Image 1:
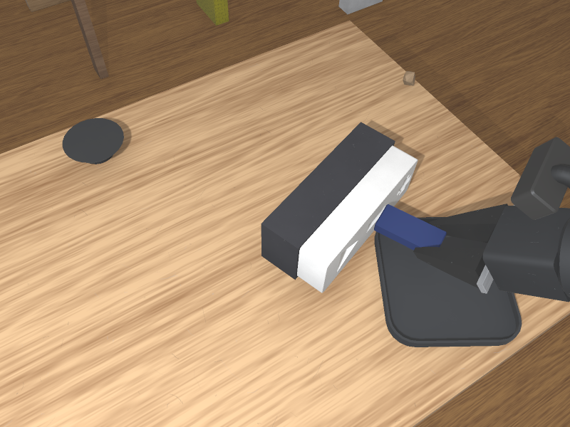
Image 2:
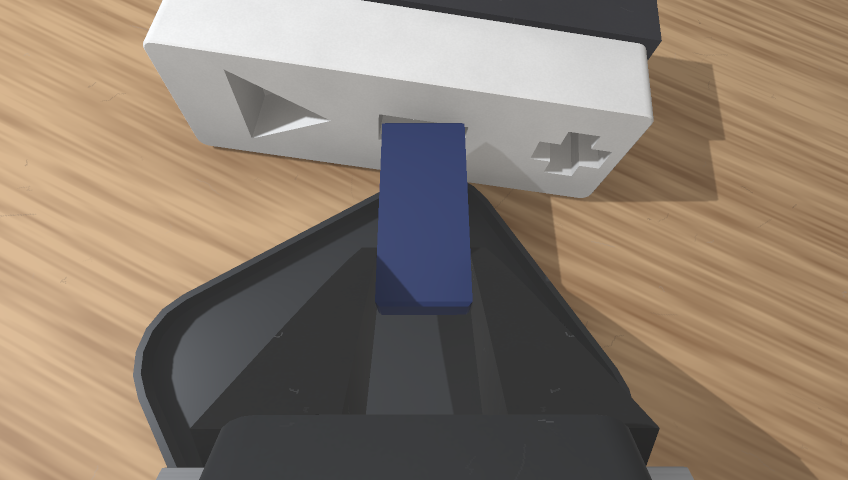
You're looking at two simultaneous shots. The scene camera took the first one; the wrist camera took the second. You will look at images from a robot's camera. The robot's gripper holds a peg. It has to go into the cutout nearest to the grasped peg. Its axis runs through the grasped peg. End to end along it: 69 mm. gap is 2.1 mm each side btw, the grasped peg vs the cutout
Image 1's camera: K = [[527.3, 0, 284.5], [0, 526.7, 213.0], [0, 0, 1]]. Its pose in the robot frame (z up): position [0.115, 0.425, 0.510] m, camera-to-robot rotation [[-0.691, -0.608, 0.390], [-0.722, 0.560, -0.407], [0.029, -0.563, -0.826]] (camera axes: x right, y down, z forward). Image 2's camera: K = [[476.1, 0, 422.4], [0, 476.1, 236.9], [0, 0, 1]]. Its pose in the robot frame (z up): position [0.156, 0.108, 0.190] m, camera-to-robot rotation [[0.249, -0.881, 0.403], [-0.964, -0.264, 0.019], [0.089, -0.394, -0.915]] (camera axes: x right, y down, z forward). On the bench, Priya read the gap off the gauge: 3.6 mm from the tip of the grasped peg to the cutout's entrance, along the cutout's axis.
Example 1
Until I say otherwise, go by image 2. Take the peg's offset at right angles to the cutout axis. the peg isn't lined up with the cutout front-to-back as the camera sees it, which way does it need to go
back, away from the camera
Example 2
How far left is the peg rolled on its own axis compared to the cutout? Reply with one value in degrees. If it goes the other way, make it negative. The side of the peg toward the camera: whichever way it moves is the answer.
5
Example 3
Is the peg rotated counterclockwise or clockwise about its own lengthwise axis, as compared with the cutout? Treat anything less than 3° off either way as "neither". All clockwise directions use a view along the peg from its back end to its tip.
counterclockwise
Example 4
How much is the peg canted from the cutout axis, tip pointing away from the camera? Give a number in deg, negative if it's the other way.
1
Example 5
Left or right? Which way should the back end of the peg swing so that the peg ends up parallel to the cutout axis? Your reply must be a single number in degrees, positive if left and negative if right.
6
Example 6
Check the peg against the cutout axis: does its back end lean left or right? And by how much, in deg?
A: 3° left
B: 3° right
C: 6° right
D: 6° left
C
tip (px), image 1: (380, 216)
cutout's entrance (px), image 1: (376, 218)
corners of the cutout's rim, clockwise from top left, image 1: (385, 204), (383, 212), (366, 233), (368, 224)
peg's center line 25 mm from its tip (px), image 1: (401, 227)
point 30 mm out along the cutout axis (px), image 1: (399, 233)
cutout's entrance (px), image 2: (421, 133)
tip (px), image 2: (423, 131)
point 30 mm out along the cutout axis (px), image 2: (412, 201)
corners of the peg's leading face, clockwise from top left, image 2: (385, 123), (460, 122), (459, 139), (387, 139)
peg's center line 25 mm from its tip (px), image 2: (423, 189)
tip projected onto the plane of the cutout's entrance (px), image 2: (424, 123)
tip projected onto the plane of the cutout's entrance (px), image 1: (377, 214)
